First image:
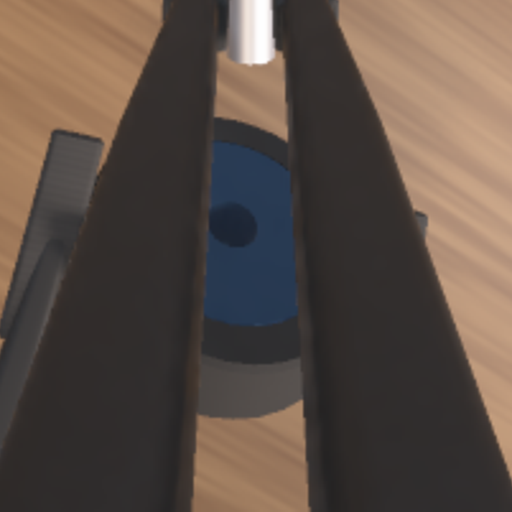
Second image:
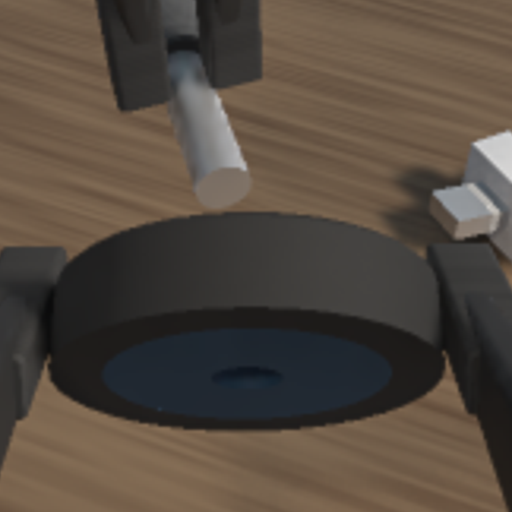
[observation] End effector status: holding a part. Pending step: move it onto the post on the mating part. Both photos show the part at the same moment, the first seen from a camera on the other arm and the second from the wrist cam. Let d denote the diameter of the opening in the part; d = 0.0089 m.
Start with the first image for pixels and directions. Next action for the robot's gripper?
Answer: Swing the part's back end 16° right and 17° towards the camera, pivoting on its leading end. Shift the part 3.2 mm right and 8.1 mm away from the camera. Then slide it straight on.
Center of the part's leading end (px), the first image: [232, 223]
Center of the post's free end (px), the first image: [250, 53]
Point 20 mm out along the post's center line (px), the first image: [250, 163]
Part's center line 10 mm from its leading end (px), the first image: [216, 264]
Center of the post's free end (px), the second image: [223, 187]
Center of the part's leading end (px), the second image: [247, 290]
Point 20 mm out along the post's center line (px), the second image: [261, 289]
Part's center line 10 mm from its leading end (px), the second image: [247, 367]
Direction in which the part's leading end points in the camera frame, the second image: [-0.01, -0.83, 0.55]
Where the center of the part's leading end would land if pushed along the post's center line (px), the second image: [198, 154]
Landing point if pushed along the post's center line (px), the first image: [231, 74]
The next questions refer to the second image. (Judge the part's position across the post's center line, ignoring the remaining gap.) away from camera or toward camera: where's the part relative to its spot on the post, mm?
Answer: toward camera, 8.5 mm
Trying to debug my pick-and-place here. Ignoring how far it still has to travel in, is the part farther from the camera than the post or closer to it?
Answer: Closer
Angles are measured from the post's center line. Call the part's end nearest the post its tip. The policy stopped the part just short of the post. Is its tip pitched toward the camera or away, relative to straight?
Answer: Its tip is pitched toward the camera.
